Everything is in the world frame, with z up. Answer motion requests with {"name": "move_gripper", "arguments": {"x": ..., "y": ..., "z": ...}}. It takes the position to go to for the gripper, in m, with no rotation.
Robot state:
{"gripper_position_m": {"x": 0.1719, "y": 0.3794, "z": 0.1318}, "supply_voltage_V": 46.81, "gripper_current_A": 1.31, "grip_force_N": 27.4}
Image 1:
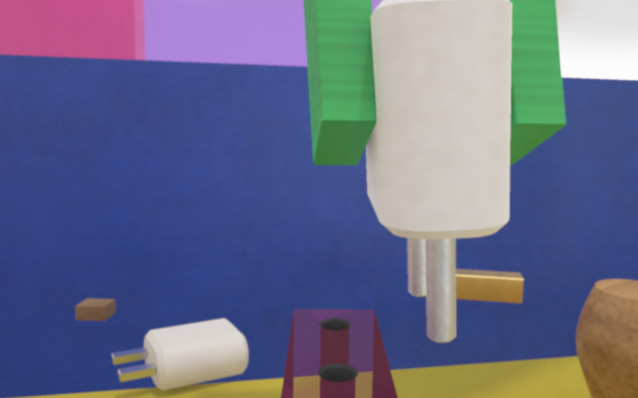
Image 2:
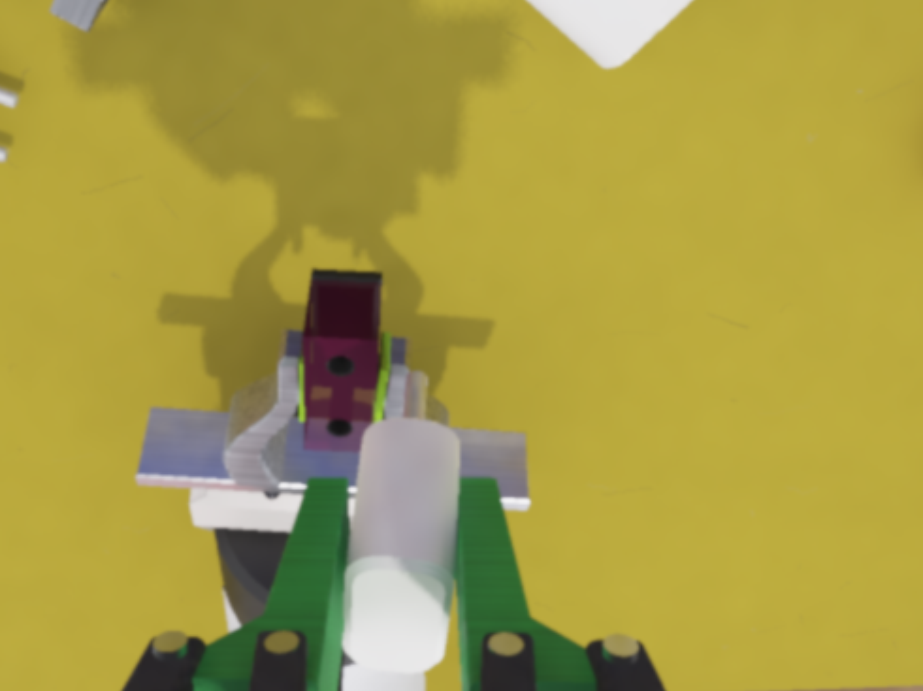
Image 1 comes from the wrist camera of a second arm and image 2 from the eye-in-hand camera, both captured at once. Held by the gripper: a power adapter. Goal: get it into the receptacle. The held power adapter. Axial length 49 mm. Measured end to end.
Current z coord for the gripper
0.1318
